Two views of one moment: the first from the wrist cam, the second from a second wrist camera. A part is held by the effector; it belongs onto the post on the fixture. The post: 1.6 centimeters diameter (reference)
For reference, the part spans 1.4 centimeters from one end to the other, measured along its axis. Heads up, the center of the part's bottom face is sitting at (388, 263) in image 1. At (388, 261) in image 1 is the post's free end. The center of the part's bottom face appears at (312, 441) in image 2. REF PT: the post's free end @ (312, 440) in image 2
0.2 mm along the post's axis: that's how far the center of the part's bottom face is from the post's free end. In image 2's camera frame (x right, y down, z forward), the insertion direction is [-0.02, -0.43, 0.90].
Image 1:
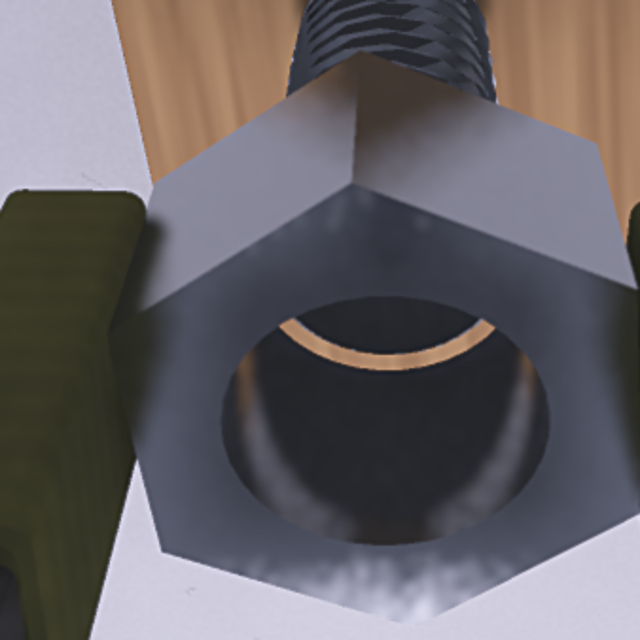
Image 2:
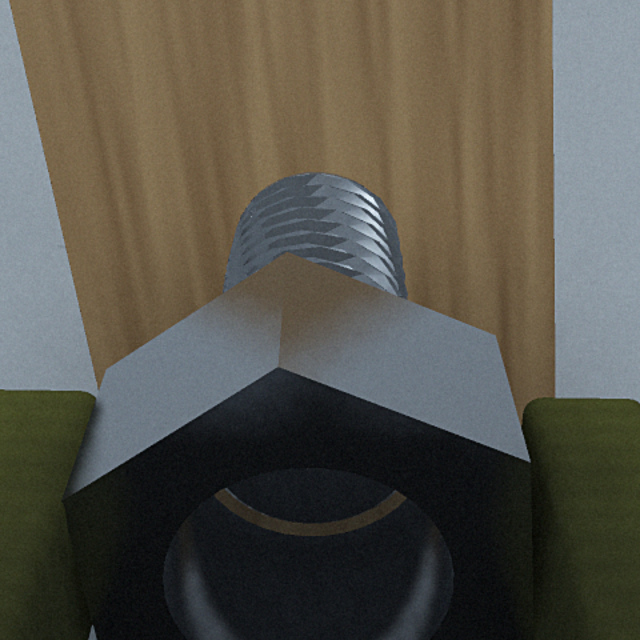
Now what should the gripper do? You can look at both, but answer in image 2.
It's lined up and straight, so slide it straight on.

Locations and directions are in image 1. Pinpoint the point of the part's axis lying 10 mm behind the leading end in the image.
(386, 378)

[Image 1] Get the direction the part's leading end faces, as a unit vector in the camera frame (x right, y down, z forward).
[-0.02, -0.43, 0.90]

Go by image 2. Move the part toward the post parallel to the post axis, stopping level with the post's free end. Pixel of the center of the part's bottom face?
(312, 440)

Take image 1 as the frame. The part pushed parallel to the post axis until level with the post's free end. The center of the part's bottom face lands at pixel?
(388, 261)

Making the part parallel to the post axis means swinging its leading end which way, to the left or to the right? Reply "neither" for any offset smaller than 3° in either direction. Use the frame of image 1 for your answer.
neither

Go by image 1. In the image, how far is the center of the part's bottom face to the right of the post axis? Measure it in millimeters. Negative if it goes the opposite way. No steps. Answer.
0.0

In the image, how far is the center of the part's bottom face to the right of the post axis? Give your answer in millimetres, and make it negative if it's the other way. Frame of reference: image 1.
0.0
